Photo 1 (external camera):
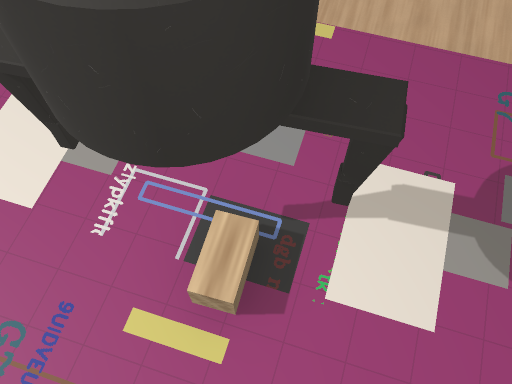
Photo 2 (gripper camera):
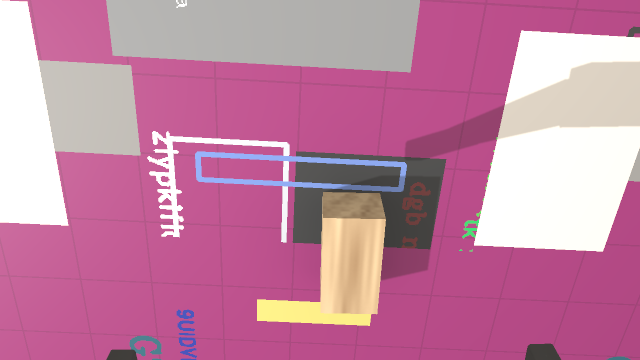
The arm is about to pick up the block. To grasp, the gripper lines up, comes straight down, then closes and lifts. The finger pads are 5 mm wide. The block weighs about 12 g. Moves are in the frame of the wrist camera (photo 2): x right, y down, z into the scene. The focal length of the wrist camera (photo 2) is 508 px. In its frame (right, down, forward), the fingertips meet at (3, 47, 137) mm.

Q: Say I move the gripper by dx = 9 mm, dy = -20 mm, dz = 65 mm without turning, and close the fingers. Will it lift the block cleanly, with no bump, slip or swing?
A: Yes.

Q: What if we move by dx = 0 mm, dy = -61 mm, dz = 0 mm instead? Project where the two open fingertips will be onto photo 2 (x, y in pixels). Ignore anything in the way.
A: (138, 133) and (525, 126)
